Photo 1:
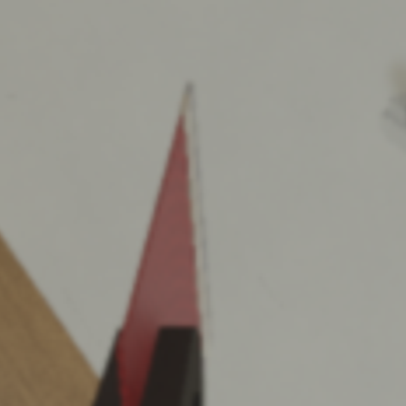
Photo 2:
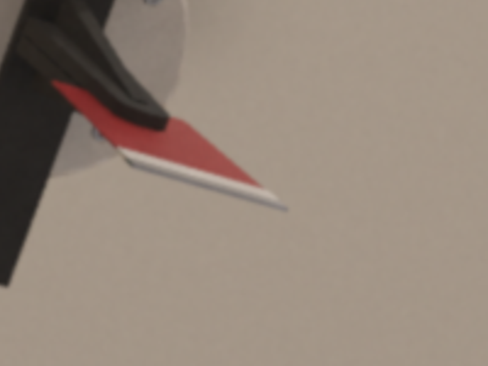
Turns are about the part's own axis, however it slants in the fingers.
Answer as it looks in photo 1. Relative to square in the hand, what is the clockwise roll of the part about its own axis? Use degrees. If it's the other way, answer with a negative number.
0

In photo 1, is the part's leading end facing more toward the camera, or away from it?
Away
